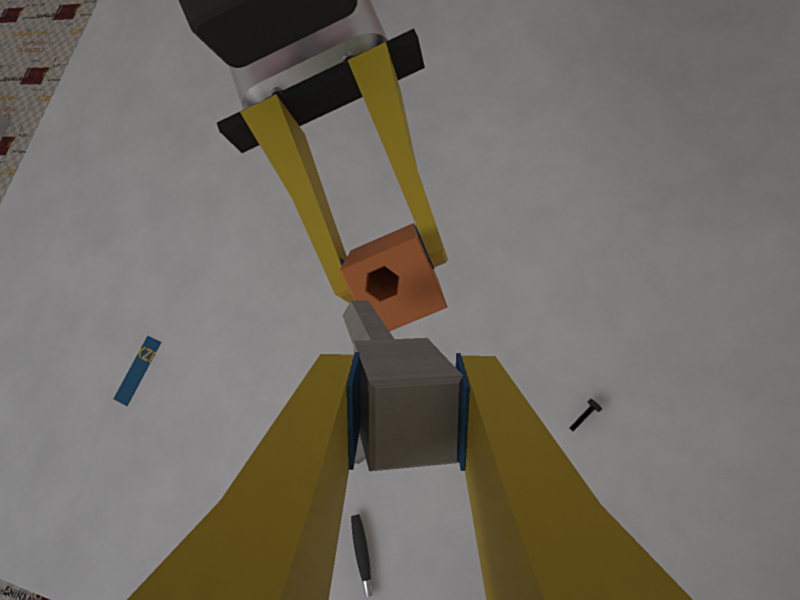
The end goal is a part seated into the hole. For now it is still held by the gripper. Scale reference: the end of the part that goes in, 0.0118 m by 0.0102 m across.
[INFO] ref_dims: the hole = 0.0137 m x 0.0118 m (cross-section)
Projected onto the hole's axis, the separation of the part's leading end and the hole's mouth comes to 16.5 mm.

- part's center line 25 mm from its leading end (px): (369, 333)
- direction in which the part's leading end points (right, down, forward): [-0.19, -0.18, 0.97]
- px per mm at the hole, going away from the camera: 2.6
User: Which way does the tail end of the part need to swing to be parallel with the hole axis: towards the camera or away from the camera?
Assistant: away
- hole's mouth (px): (382, 284)
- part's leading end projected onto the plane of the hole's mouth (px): (362, 301)
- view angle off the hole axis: 14°
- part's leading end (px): (359, 314)
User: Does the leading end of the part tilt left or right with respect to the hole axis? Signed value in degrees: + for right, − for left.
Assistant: -10
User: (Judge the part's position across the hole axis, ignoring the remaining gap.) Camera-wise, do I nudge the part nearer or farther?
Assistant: nearer
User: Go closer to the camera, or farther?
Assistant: Closer.
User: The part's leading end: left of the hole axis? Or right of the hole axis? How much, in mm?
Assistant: 6.0 mm left
